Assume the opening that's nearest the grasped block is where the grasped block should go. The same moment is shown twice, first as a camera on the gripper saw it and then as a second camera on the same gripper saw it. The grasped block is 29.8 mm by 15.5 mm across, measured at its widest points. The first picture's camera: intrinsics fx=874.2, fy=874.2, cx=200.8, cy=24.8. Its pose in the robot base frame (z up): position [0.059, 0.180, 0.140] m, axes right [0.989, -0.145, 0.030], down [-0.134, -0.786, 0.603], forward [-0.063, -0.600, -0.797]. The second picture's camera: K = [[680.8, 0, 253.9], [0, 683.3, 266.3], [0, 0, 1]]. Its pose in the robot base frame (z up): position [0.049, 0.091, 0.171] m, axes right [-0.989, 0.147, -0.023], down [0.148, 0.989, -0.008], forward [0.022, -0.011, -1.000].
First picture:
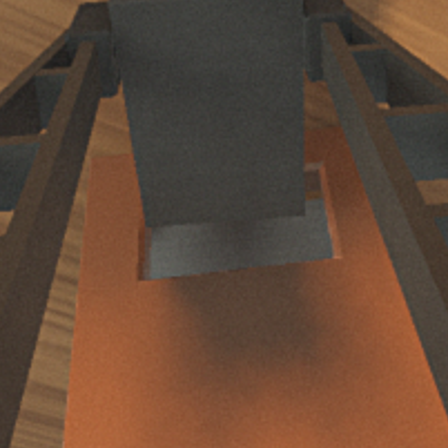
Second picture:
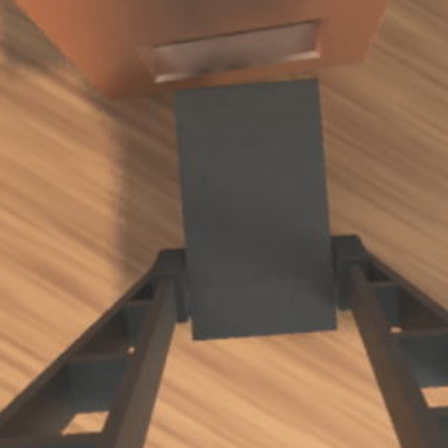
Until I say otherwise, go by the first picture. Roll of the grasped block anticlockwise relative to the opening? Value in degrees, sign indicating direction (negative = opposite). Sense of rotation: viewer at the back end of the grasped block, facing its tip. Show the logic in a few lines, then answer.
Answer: Across its tip, its midline runs from (146, 197) to (300, 186)
Matched to the opening, that would run from (146, 197) to (300, 186)
So it's rolled about 0°
Final answer: 0

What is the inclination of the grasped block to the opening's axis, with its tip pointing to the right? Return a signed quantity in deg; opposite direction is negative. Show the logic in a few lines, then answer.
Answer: Tip at (223, 192)
30 mm back along its center line: (212, 72)
If it were straight, that would be at (200, 76)
The difference has a component of 12.4 px to the right
At about 5.76 px/mm, that's 12.4 / 5.76 = 2.2 mm
Its back end leans asin(2.2 / 30) = 4° that way, so its tip points to the left
Final answer: -4

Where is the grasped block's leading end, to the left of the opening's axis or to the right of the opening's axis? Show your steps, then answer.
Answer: Tip at (223, 192), opening at (234, 218)
Gap along the axis ≈ 9.3 mm
Pushed straight in, it lands at (229, 223)
Its miss has a component of 6.4 px to the left
Scale that way ≈ 4.98 px/mm
Offset = 6.4 / 4.98 = 1.3 mm
Final answer: left

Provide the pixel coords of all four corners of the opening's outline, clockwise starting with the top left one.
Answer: (145, 187), (319, 165), (335, 253), (142, 276)

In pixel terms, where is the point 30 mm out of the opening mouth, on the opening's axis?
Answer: (214, 110)

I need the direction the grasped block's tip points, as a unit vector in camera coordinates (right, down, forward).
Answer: [0.08, 0.81, 0.59]

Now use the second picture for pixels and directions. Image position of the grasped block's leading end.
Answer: (246, 93)

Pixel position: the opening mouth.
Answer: (234, 52)

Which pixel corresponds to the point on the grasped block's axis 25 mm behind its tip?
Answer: (255, 209)

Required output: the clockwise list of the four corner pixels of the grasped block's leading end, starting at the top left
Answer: (172, 89), (318, 77), (313, 95), (182, 106)

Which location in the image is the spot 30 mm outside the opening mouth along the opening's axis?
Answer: (255, 189)

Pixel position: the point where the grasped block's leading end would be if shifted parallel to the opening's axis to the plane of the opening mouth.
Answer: (240, 50)

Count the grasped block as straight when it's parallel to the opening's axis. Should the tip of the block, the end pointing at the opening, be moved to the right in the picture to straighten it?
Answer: No
